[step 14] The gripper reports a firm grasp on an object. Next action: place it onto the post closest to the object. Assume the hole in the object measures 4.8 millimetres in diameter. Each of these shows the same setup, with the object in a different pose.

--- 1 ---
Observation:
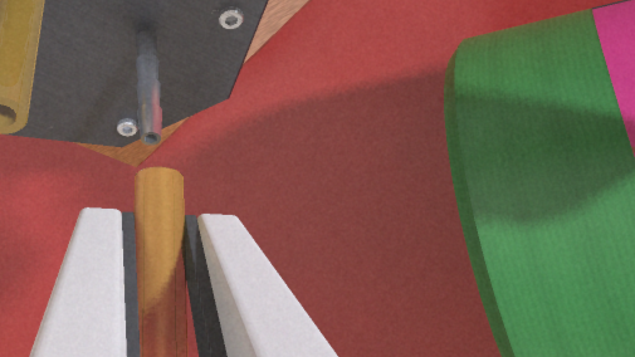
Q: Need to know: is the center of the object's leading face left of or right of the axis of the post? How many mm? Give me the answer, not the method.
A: Right, 1.0 mm
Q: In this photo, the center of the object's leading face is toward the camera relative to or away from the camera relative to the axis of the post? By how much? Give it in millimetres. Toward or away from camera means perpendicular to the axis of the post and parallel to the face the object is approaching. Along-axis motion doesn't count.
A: Away, 3.5 mm
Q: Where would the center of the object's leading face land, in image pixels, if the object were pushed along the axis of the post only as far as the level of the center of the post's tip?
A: [157, 152]

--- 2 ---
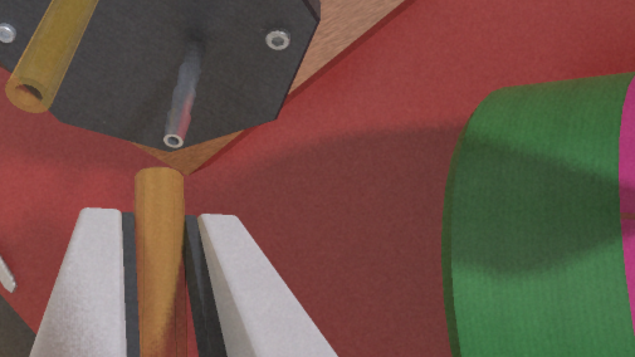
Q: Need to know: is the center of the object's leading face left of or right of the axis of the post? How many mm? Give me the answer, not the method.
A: Left, 0.9 mm
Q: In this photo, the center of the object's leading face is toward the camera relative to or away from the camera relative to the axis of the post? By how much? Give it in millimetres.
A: Toward, 0.9 mm
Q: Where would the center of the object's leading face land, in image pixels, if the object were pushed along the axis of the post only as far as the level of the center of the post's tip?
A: [168, 136]

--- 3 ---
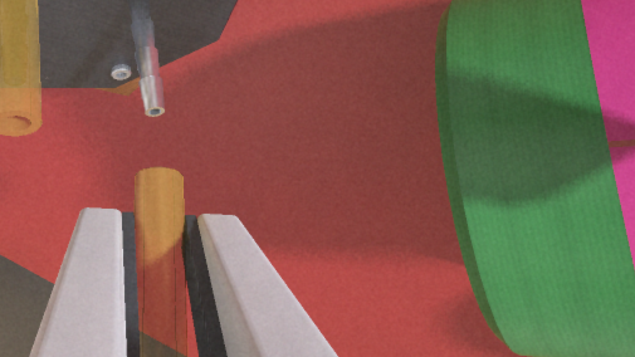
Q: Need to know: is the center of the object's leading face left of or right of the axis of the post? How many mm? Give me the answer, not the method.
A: Left, 0.9 mm
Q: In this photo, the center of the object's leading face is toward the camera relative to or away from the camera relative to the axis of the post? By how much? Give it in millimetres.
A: Away, 0.6 mm
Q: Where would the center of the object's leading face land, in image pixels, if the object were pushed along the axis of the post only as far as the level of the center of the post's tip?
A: [150, 114]

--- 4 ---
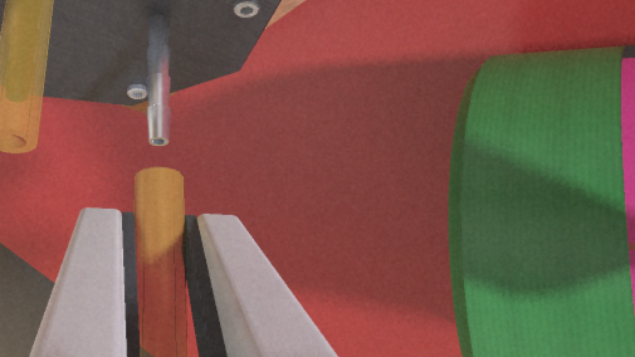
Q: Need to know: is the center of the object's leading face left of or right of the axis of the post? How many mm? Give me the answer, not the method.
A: 0.0 mm
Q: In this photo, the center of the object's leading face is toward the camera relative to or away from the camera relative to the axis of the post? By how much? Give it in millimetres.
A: 0.0 mm
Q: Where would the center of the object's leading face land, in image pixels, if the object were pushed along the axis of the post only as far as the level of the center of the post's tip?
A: [158, 141]

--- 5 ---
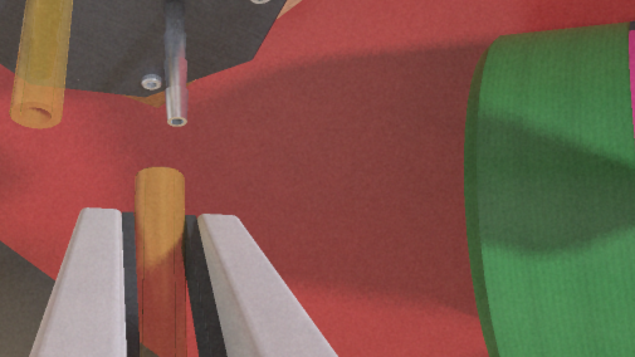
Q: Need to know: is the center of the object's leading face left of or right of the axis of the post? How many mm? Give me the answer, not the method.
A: Left, 3.1 mm
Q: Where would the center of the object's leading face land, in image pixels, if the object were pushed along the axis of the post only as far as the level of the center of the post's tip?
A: [159, 121]

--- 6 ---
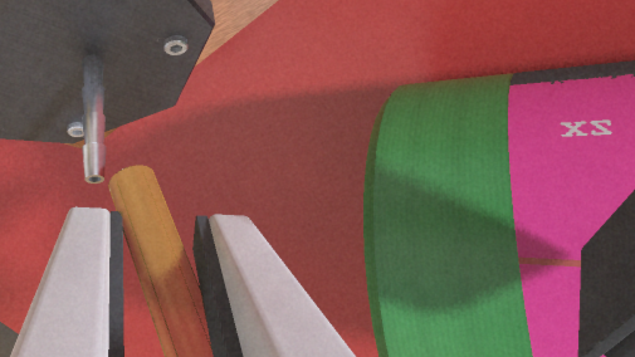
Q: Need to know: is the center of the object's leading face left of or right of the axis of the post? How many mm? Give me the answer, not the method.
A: Right, 6.1 mm
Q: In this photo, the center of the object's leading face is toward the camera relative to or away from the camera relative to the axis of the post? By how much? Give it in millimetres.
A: Toward, 4.0 mm
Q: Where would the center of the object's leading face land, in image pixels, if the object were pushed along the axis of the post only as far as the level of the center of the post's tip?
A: [130, 167]

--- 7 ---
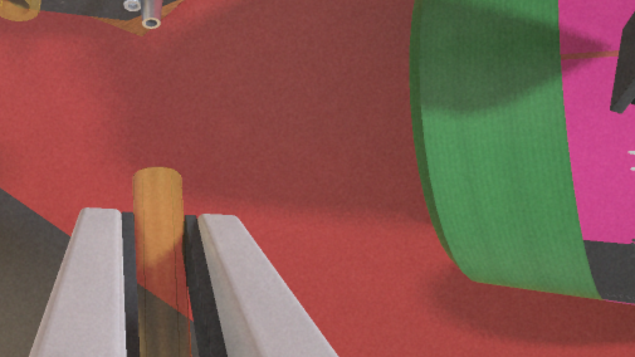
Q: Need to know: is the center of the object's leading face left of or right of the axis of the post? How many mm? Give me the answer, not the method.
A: Right, 1.0 mm
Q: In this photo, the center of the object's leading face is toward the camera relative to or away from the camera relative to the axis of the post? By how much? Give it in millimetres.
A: Away, 3.8 mm
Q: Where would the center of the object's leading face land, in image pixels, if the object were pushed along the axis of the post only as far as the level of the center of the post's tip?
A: [156, 35]

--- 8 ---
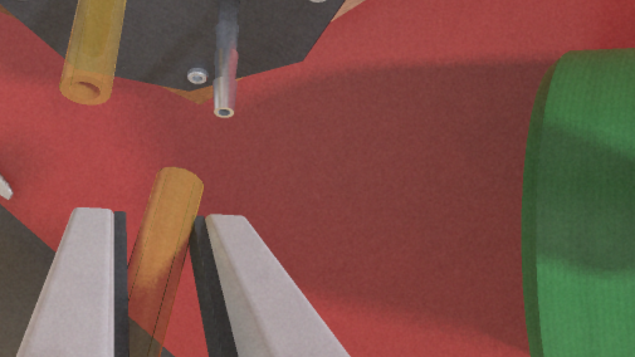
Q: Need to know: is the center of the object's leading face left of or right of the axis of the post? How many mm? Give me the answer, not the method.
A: Left, 6.5 mm
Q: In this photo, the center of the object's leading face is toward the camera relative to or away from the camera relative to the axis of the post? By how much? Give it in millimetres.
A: Away, 1.9 mm
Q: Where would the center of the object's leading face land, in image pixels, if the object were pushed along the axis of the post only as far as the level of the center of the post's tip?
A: [185, 115]
